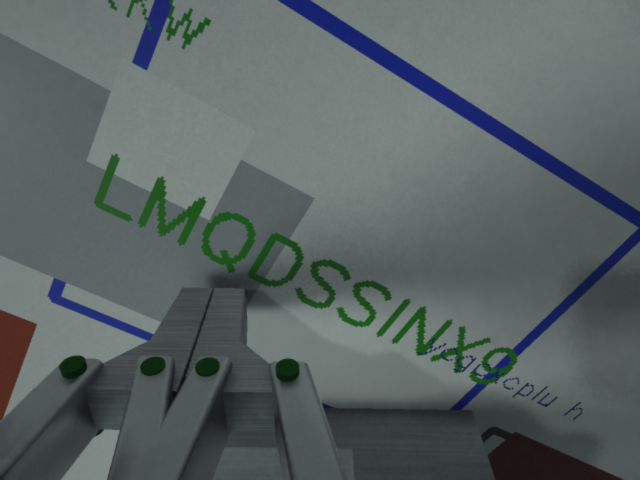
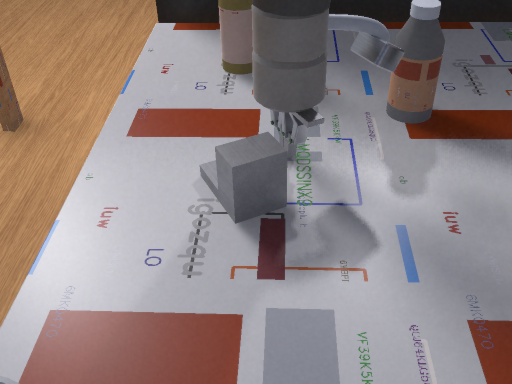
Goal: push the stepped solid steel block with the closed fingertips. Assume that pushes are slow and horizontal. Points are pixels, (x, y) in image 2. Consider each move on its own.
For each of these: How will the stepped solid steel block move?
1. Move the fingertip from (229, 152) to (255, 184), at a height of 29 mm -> It slides along with almost no turn.
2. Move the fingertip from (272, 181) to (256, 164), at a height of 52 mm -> It slides along with almost no turn.
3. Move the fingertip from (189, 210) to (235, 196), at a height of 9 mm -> It slides along with almost no turn.
